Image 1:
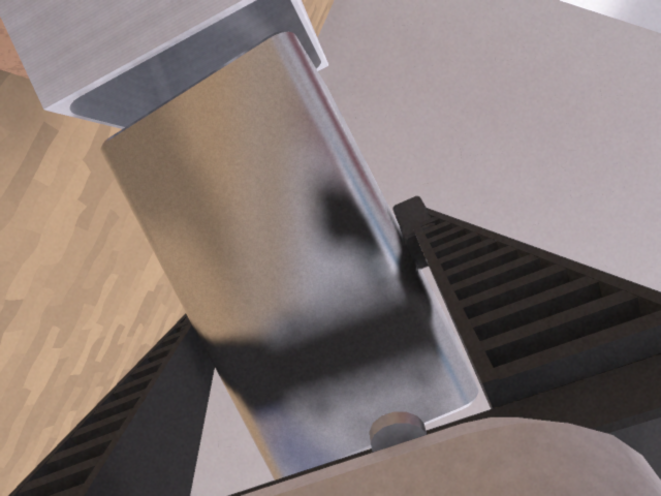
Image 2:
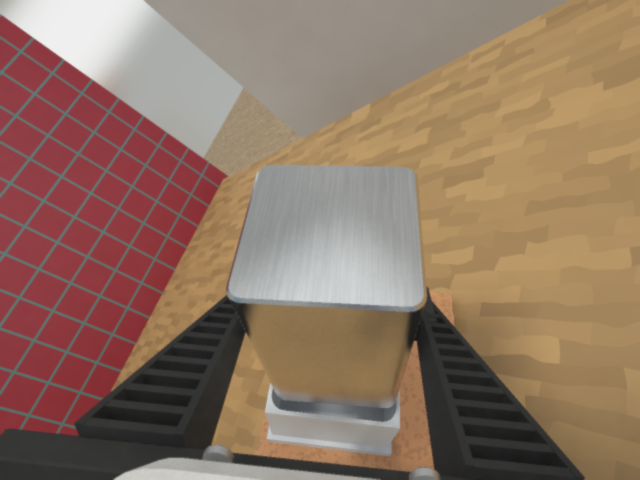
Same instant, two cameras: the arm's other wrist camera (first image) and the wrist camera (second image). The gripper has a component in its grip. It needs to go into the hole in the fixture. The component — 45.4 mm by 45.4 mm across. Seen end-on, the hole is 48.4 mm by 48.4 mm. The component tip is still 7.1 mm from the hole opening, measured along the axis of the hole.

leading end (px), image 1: (229, 112)
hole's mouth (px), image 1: (215, 84)
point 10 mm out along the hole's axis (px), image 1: (233, 123)
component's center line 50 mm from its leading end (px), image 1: (326, 299)
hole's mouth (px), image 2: (337, 355)
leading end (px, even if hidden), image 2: (338, 346)
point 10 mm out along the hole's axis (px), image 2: (338, 344)
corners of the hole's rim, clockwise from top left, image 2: (288, 298), (395, 309), (396, 423), (269, 408)
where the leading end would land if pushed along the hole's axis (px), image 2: (337, 353)
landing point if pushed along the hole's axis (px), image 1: (217, 84)

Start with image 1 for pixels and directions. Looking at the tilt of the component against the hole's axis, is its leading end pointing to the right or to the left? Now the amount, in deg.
left, 3.7°

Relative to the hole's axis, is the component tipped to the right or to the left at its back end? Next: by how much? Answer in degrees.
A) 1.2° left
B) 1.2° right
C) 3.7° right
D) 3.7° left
C

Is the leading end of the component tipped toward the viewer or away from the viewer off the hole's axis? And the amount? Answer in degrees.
away, 2.7°

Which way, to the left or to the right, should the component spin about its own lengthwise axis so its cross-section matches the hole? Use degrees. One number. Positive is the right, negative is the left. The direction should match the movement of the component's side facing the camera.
0.7

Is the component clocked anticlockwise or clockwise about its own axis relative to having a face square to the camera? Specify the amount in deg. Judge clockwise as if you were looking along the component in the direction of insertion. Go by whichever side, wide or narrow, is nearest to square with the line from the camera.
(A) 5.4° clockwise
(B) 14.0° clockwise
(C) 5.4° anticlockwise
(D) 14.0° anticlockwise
D

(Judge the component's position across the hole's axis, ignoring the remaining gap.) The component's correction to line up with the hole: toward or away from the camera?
Toward
